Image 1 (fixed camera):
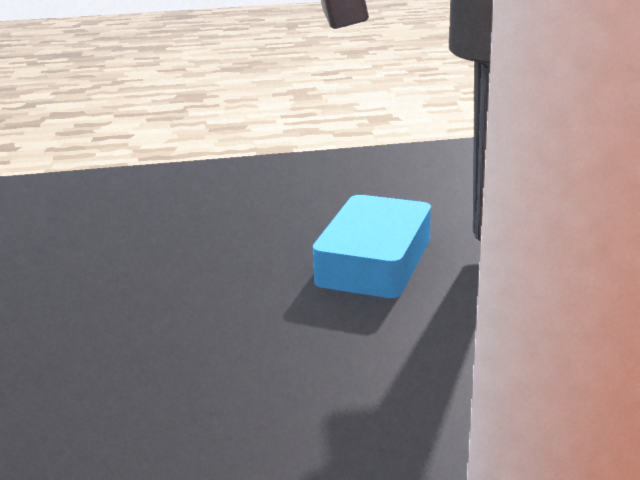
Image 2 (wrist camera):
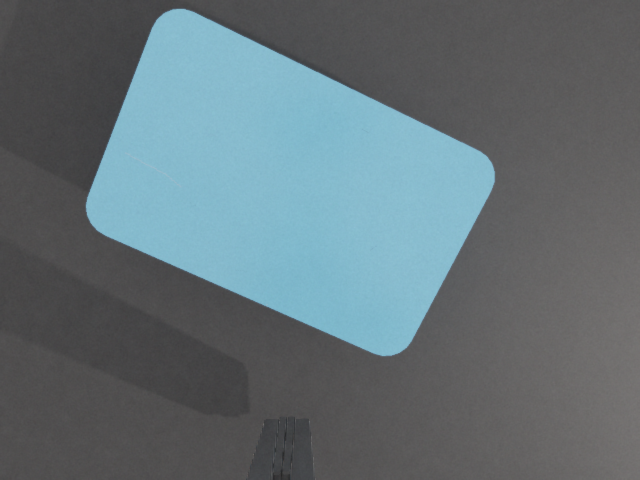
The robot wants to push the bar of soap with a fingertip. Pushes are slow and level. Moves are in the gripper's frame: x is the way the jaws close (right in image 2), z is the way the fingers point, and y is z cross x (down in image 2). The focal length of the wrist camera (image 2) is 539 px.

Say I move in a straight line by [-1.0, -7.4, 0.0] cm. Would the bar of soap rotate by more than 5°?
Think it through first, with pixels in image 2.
The push goes from [288, 442] to [245, 198].
In image 2, it goes mostly up.
The center of mass is at [292, 188].
The push's line passes left of the center of mass.
Pushing up, left of the center of mass, turns it clockwise.
Answer: Yes.
